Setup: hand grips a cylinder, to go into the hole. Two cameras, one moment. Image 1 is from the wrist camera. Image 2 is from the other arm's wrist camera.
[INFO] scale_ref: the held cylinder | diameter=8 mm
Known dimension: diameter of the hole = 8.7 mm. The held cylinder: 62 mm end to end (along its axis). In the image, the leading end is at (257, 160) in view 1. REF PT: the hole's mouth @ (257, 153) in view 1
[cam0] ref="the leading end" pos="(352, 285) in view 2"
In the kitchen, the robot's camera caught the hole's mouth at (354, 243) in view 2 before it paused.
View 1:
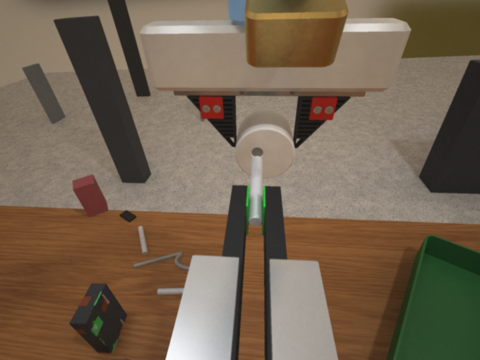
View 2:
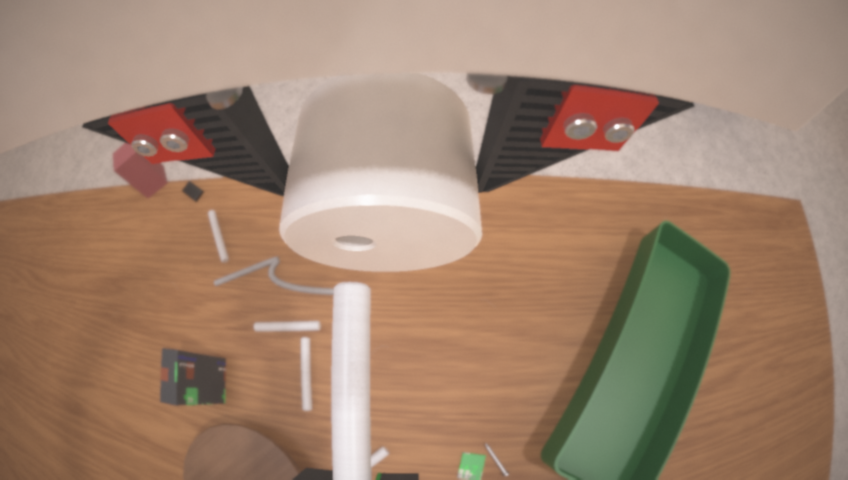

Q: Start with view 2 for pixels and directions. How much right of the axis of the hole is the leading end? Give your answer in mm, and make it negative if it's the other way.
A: 0.0
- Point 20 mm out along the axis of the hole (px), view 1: (256, 167)
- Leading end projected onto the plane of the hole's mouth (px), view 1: (257, 153)
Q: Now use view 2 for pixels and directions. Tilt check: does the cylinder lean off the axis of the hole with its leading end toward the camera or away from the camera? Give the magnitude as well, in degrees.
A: 0°
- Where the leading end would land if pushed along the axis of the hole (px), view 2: (354, 243)
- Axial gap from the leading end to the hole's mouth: 9.8 mm
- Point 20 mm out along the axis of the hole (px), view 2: (351, 332)
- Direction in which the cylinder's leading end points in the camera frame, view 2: [-0.02, -0.93, 0.36]
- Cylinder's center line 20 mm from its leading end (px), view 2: (350, 377)
